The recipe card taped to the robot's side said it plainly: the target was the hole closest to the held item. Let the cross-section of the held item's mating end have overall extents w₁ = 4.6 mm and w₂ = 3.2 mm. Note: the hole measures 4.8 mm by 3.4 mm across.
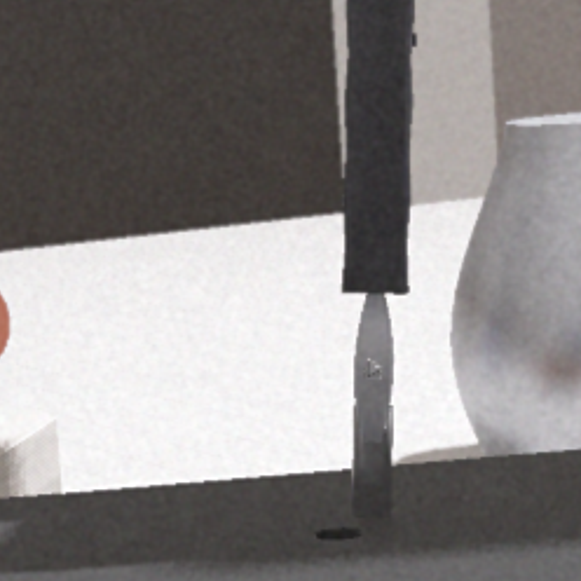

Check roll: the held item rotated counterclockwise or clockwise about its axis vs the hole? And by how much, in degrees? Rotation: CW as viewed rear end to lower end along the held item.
Clockwise, 9 degrees
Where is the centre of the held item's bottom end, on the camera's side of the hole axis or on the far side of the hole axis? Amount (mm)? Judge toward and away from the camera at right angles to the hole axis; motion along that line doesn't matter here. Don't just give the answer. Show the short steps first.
Lower end at (371, 515), hole at (338, 533)
Gap along the axis ≈ 1.1 mm
Pushed straight in, it lands at (372, 529)
Its miss has a component of 2.5 px away from the camera
Scale that way ≈ 2.36 px/mm
Offset = 2.5 / 2.36 = 1.1 mm
So: Far side, 1.1 mm
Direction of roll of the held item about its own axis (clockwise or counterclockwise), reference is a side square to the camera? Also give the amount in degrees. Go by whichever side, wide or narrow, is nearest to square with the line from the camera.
Clockwise, 1 degree
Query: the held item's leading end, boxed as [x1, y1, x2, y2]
[351, 511, 391, 518]
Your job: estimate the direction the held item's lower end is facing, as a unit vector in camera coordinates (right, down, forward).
[-0.01, 0.99, 0.12]
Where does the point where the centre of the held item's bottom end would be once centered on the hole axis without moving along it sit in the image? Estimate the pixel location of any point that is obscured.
(337, 519)
